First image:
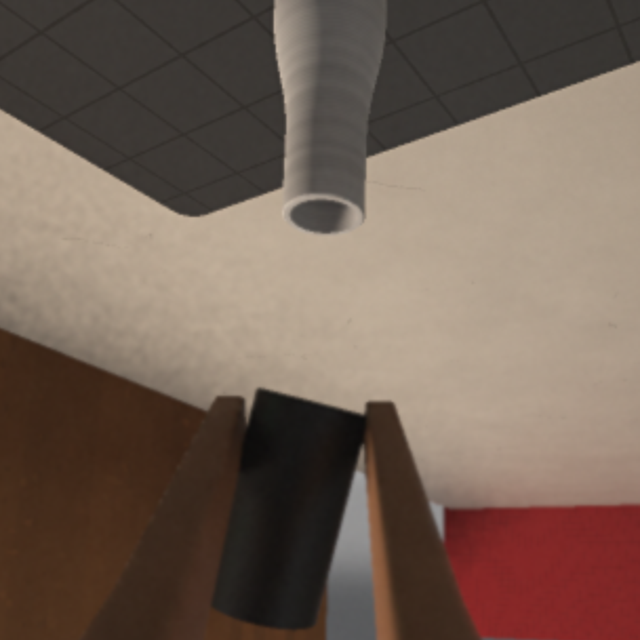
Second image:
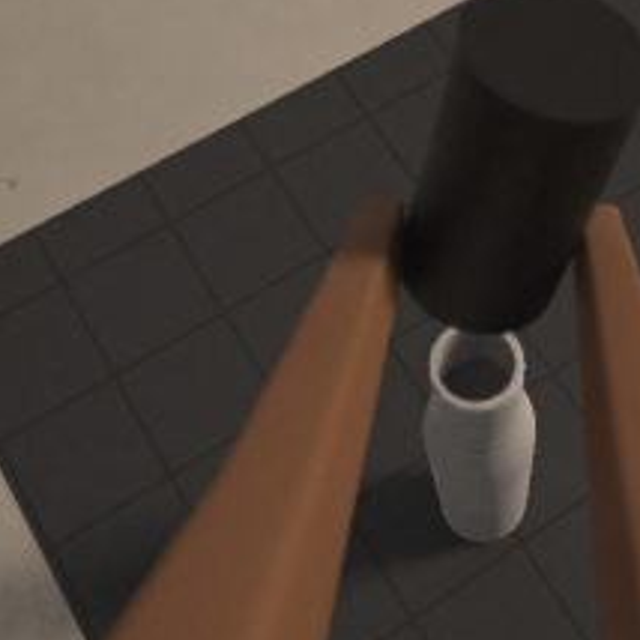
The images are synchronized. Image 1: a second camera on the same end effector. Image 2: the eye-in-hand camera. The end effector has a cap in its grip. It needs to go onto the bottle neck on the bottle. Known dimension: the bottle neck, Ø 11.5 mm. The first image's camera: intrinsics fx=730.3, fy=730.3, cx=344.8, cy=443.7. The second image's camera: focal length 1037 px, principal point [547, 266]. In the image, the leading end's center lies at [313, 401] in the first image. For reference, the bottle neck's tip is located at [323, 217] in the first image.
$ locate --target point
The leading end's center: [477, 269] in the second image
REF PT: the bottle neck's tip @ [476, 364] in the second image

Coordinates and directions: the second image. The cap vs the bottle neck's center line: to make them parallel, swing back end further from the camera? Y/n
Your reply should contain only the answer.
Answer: no

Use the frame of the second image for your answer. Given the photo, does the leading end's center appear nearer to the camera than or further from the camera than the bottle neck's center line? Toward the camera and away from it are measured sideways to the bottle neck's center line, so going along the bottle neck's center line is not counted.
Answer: further

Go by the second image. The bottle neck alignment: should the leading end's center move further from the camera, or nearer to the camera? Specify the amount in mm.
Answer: 1.1 mm nearer
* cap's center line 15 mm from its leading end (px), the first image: [285, 509]
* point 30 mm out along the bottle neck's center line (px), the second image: [470, 264]
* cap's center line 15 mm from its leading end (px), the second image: [514, 167]
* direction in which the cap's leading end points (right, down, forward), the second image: [-0.26, 0.59, 0.77]
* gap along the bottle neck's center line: 26.3 mm
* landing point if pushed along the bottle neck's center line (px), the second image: [481, 355]
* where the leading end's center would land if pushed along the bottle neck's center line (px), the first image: [319, 220]
